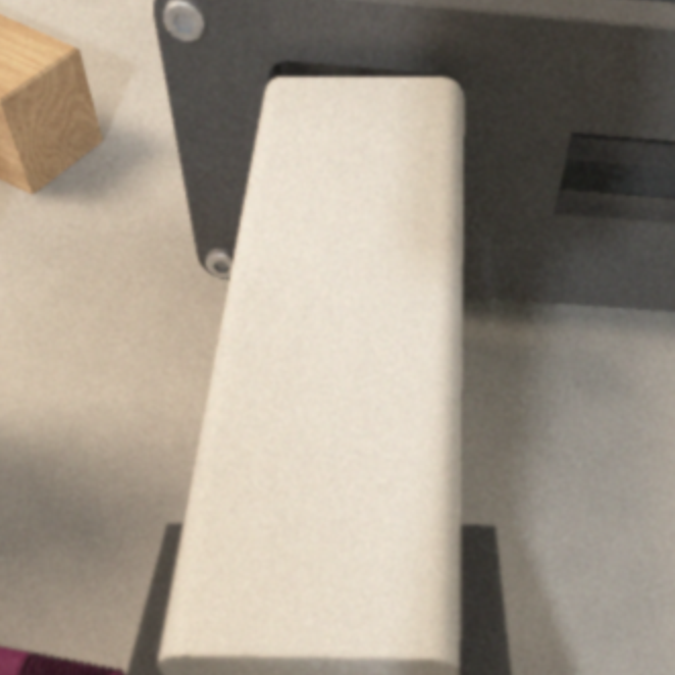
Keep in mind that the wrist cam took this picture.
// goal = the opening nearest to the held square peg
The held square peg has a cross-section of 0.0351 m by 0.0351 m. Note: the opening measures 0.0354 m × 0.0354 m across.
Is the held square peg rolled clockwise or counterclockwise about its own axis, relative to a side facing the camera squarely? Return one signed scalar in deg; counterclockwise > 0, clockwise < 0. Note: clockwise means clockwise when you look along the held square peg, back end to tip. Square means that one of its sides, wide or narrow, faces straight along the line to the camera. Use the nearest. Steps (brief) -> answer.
Across its tip, its midline runs from [278, 168] to [462, 169]
Square to the camera, that would run from [276, 155] to [461, 181]
So it's rolled about 9° counterclockwise
Final answer: 9

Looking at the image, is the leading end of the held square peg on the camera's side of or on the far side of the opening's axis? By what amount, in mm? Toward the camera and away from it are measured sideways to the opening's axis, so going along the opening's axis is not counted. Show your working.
Tip at [370, 169], opening at [365, 158]
Gap along the axis ≈ 4.8 mm
Pushed straight in, it lands at [371, 153]
Its miss has a component of 6.2 px towards the camera
Scale that way ≈ 4.72 px/mm
Offset = 6.2 / 4.72 = 1.3 mm
Final answer: 1.3 mm to the camera's side

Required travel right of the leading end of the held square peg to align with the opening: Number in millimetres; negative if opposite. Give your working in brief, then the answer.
Tip at [370, 169], opening at [365, 158]
Gap along the axis ≈ 4.8 mm
Pushed straight in, it lands at [371, 153]
Its miss has a component of 4.8 px right
Scale that way ≈ 5.21 px/mm
Offset = 4.8 / 5.21 = 0.9 mm
Final answer: -0.9

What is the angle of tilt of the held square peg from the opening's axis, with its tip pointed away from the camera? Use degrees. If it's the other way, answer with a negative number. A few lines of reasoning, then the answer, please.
If it were straight, the held square peg would be seen about 35° from end-on
It's seen about 36° from end-on
Its back end leans 36 - 35 = 1° away from the camera, so its tip points towards the camera
Final answer: -1

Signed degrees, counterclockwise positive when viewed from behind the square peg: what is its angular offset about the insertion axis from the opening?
+5

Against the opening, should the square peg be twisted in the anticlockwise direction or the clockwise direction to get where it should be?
clockwise

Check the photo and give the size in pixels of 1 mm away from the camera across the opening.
4.7

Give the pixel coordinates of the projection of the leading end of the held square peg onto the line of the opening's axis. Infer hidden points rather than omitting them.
[364, 174]
